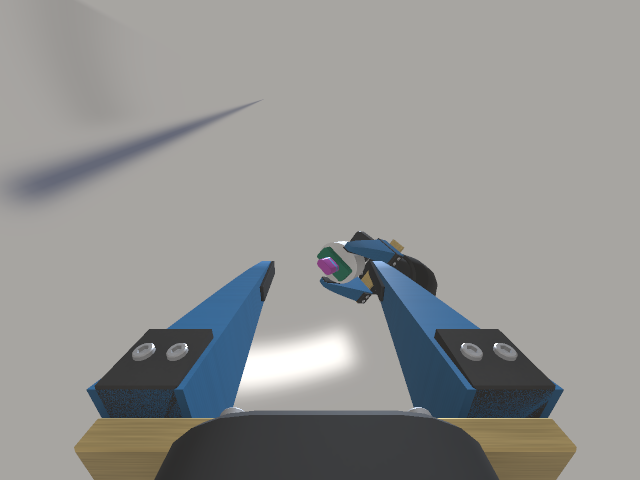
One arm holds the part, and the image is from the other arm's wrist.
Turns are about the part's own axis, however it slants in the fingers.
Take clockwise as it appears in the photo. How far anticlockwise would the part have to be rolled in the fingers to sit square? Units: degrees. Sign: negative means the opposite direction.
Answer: 7
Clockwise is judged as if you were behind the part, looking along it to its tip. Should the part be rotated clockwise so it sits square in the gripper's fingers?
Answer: yes
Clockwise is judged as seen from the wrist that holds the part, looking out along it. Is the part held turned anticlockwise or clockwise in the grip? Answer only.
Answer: anticlockwise
